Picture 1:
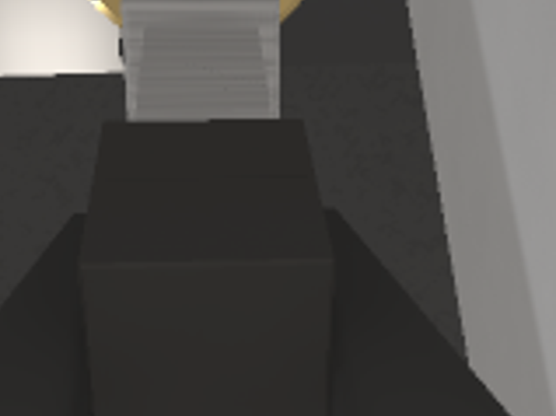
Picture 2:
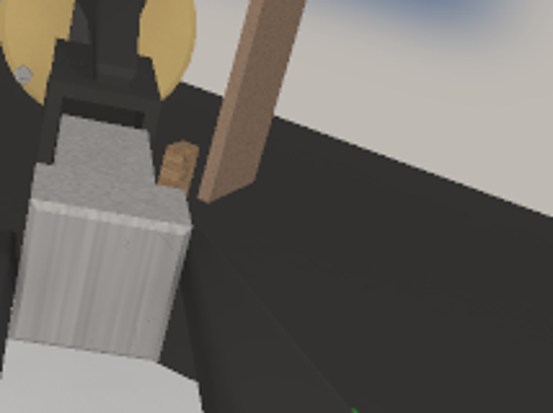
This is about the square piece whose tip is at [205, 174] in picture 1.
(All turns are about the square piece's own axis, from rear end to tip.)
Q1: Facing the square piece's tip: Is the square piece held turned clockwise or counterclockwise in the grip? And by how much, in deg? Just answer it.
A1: Counterclockwise, 11°
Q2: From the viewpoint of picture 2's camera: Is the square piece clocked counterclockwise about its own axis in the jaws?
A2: No
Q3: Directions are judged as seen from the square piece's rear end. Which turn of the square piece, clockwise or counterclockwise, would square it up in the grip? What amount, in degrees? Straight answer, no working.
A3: Counterclockwise, 11°
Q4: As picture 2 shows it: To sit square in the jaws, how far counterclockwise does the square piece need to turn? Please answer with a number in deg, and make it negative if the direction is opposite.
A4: 11
